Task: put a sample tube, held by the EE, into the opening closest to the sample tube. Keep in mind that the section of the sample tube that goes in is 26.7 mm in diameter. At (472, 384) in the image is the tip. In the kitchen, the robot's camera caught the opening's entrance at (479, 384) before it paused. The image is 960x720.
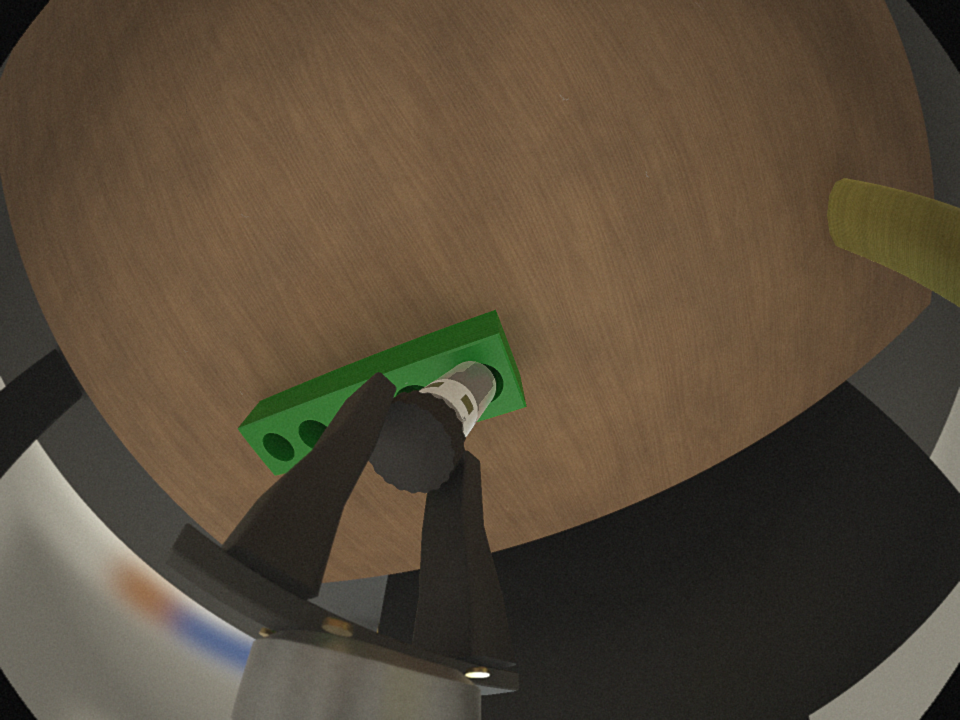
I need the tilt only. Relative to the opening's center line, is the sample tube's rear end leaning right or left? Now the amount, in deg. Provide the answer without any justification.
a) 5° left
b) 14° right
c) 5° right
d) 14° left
d

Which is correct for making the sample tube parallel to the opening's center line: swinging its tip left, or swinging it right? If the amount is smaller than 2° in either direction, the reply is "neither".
left
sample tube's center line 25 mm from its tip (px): (458, 398)
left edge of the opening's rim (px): (454, 384)
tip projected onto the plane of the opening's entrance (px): (472, 373)
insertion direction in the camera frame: [0.00, -0.48, 0.88]
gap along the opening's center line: 12.2 mm

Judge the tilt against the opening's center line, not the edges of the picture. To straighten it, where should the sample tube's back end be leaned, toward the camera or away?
It should be leaned away from the camera.

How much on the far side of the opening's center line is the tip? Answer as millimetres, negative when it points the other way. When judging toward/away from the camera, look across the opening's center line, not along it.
-7.4

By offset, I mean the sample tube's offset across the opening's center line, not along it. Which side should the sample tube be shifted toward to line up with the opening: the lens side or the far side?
the far side
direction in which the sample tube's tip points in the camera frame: [0.24, -0.21, 0.95]
